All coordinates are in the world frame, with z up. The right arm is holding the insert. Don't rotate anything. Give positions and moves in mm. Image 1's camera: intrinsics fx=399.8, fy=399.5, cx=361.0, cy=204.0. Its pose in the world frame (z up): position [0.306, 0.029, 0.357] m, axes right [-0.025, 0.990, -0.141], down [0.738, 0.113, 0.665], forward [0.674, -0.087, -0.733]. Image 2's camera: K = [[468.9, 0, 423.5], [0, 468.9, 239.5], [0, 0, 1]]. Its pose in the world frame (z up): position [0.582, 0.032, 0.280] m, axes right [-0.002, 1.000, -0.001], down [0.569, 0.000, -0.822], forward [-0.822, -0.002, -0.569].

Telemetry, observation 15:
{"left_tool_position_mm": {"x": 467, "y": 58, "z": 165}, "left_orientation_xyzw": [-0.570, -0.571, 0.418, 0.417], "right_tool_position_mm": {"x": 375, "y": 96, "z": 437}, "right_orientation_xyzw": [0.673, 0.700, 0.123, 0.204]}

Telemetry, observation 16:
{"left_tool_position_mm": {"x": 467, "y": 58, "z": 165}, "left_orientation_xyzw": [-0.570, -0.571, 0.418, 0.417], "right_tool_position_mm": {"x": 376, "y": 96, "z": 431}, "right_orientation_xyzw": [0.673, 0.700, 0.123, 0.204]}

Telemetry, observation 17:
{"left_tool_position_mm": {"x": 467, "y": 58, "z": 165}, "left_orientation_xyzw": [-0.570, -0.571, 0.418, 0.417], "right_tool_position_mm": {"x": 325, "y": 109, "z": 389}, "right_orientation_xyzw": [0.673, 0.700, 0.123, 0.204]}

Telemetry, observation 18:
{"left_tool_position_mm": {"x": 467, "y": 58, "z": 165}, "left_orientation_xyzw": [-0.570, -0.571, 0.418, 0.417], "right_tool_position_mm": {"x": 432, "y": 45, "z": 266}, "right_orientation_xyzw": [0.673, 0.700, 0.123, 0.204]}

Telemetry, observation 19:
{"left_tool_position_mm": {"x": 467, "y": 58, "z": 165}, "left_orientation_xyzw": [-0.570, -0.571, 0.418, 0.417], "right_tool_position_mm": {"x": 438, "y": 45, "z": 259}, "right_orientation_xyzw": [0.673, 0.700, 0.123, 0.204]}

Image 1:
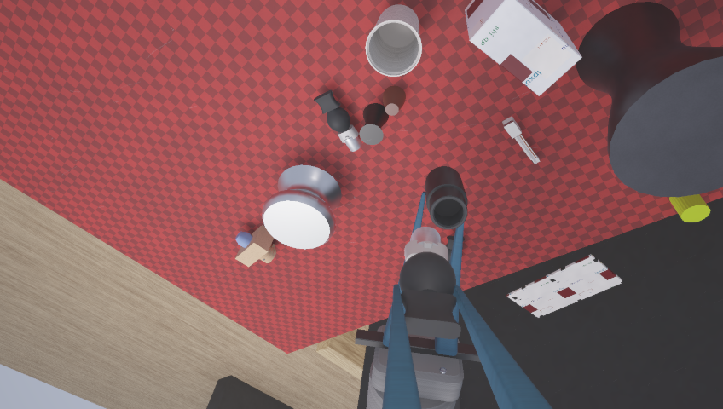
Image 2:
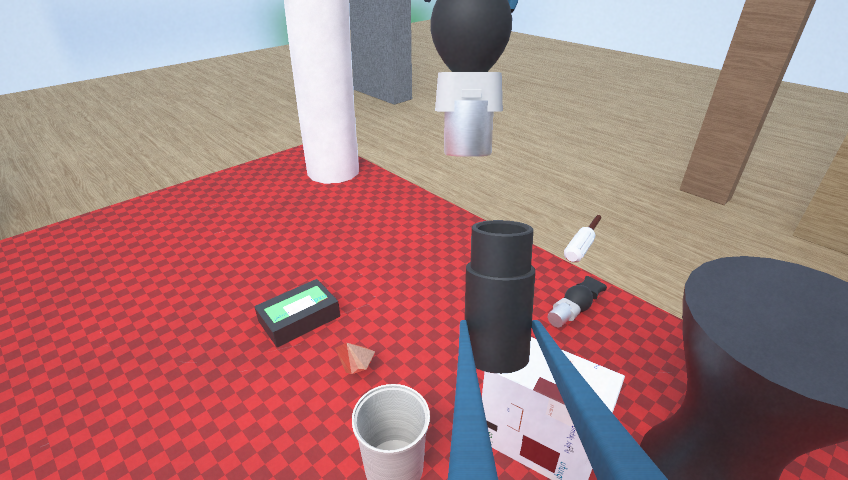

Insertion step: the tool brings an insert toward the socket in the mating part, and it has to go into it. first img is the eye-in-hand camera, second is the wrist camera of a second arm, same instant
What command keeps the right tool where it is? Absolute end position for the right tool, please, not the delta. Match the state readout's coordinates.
{"x": 438, "y": 45, "z": 259}
